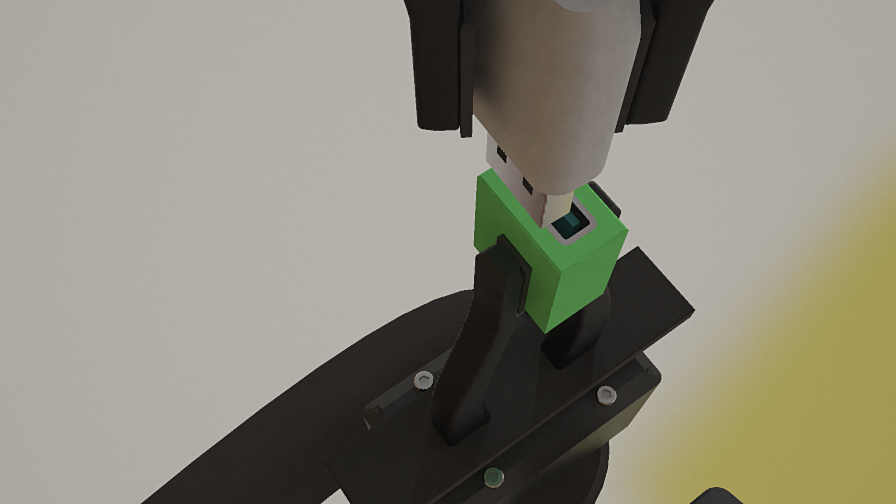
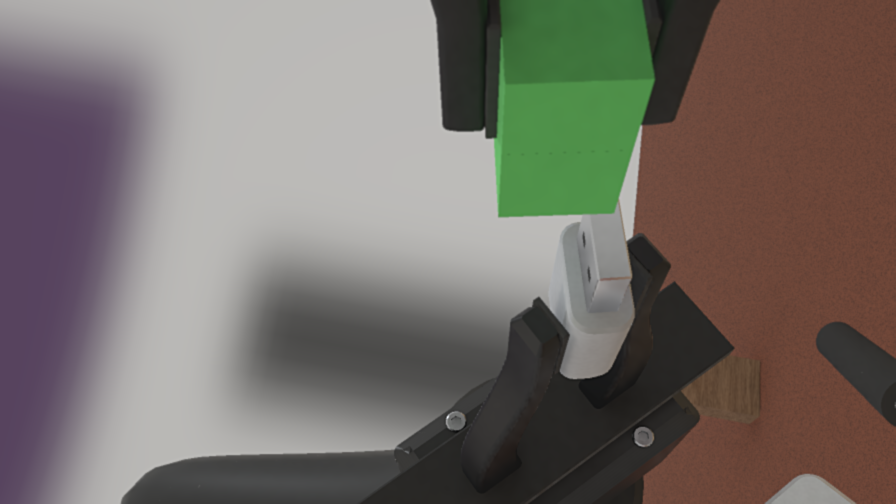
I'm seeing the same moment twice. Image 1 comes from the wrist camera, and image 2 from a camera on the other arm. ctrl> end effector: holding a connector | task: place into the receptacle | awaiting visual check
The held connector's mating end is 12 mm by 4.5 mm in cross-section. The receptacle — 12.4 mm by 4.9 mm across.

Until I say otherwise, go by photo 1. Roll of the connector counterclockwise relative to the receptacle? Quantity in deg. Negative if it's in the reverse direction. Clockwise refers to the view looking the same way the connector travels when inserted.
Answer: -2
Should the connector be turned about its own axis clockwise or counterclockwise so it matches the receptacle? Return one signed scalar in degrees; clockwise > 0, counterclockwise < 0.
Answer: -2
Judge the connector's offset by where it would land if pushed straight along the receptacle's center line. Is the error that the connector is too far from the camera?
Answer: No
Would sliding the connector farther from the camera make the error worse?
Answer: No
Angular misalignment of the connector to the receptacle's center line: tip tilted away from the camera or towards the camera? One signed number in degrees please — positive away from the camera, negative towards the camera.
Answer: -1
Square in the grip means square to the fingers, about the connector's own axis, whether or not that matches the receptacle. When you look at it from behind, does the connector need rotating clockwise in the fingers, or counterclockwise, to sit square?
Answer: clockwise
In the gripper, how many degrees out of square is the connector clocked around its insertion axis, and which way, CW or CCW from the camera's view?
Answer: 31° CCW
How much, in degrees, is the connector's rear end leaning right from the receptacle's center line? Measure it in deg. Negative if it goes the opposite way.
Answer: -1
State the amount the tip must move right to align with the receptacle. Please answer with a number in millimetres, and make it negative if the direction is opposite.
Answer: 3.7
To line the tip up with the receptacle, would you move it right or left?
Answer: right
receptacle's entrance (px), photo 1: (551, 201)
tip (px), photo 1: (526, 185)
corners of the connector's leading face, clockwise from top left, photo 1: (484, 160), (514, 143), (570, 212), (540, 230)
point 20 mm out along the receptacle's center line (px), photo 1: (568, 124)
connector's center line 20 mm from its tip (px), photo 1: (540, 86)
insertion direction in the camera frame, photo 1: [0.01, 0.43, 0.90]
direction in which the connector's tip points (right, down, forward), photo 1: [0.02, 0.45, 0.89]
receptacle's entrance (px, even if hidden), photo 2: (548, 140)
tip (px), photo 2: (608, 237)
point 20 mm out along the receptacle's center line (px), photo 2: (537, 222)
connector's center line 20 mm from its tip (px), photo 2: (590, 295)
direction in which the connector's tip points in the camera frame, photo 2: [-0.03, -0.43, -0.90]
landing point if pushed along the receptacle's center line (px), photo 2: (631, 162)
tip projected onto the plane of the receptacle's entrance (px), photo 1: (516, 250)
